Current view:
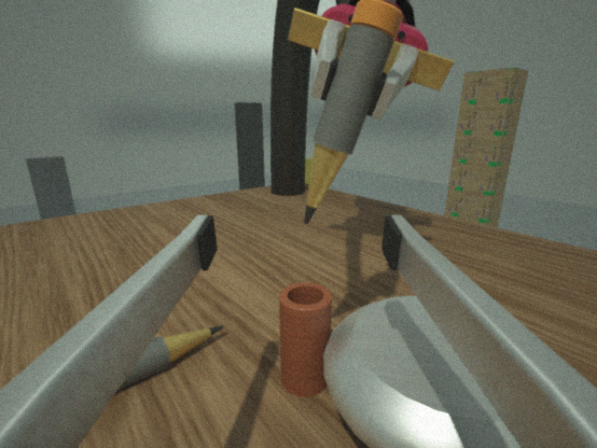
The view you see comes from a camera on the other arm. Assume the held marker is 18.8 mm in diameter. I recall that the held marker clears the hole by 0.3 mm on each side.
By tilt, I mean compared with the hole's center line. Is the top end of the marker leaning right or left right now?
Right
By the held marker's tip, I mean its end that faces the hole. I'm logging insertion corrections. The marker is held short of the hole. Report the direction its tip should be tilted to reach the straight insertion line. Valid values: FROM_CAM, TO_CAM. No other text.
TO_CAM
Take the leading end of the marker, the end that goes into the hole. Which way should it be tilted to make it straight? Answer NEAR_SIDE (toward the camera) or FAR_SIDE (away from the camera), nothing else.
NEAR_SIDE
